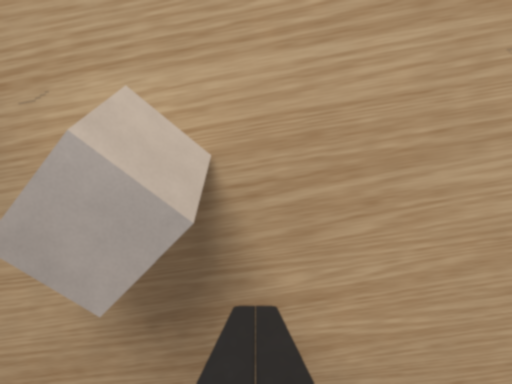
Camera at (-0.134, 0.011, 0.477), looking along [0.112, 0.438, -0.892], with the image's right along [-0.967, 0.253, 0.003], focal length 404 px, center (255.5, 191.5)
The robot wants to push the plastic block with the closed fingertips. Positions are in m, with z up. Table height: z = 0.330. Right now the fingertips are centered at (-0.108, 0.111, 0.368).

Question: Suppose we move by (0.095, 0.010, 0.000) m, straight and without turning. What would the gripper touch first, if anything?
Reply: Nothing
